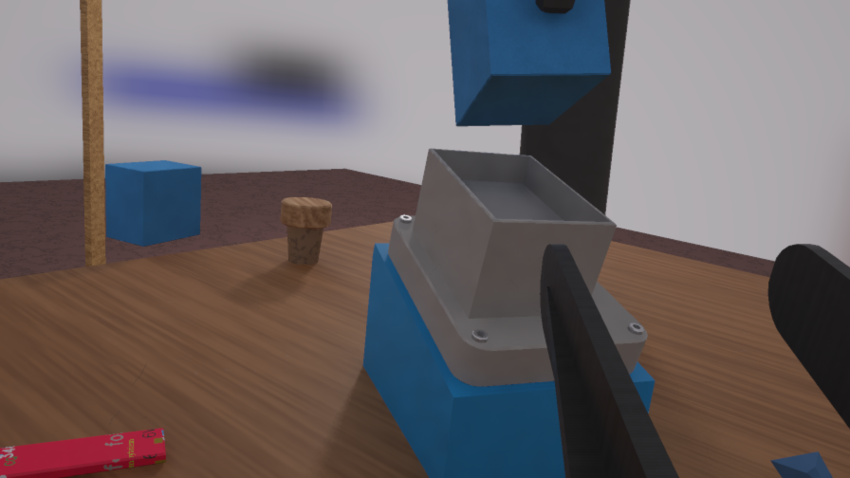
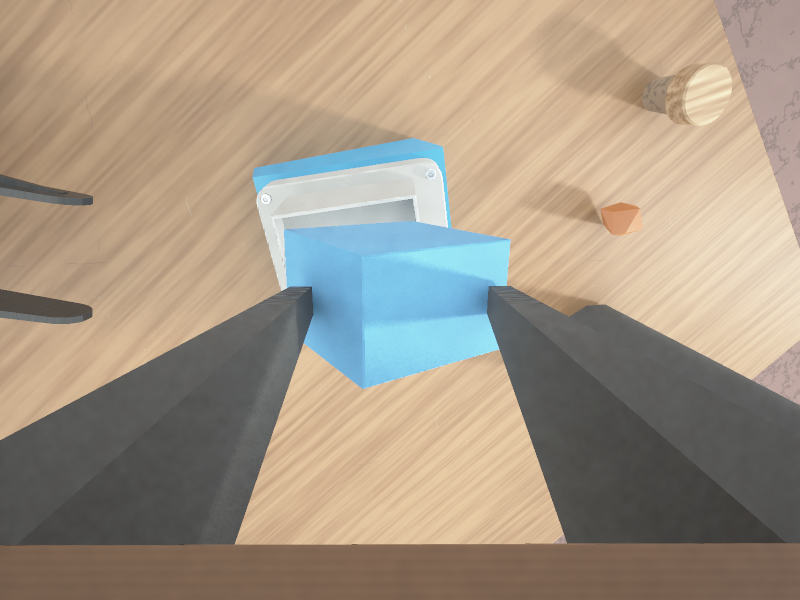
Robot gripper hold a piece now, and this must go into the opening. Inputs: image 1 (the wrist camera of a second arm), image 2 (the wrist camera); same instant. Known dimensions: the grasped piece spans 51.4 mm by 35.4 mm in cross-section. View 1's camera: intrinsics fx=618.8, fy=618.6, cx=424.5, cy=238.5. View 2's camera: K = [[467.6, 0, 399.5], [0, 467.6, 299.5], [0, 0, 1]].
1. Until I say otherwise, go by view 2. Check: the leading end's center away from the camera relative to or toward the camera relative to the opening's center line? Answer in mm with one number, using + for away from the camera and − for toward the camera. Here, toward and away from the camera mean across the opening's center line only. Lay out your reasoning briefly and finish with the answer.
View 2: leading end at (353, 273), opening at (352, 256)
View 1: leading end at (524, 103), opening at (515, 183)
Let g be the gap along the axis, d the offset away from view 2's camera, and s the offset to the right in view 2
s ≈ 1.5 mm
In view 2 it looks 6.1 mm out along the axis: 0.36 g + 0.93 d - 0.01 s = 6.1
In view 1 it looks 25.4 mm out along the axis: 0.95 g + 0.05 d + 0.32 s = 25.4
Solving: g = 26.4 mm, d = -3.7 mm
Answer: -3.7

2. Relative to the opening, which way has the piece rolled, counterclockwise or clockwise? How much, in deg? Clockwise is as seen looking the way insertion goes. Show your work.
Across its leading end, its midline runs from (352, 225) to (353, 317)
Matched to the opening, that would run from (343, 227) to (362, 315)
So it's rolled about 12° clockwise
Answer: clockwise, 12°

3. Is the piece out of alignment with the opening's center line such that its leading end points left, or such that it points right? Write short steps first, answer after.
Leading end at (353, 273)
50 mm back along its center line: (440, 308)
If it were straight, that would be at (339, 344)
The difference has a component of 92.5 px right
At about 3.61 px/mm, that's 92.5 / 3.61 = 25.6 mm
Its back end leans asin(25.6 / 50) = 31° that way, so its leading end points left
Answer: left

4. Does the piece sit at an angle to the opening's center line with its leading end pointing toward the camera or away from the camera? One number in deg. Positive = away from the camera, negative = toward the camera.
17
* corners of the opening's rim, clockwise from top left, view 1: (433, 149), (530, 156), (611, 222), (496, 218)
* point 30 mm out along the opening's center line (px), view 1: (539, 96)
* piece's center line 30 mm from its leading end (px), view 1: (517, 14)
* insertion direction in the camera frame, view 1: [-0.18, 0.88, 0.44]
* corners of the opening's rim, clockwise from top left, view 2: (274, 219), (413, 198), (425, 290), (298, 307)
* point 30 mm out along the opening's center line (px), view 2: (346, 284)
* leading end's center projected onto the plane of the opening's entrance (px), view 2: (357, 248)
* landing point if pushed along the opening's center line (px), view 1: (504, 179)
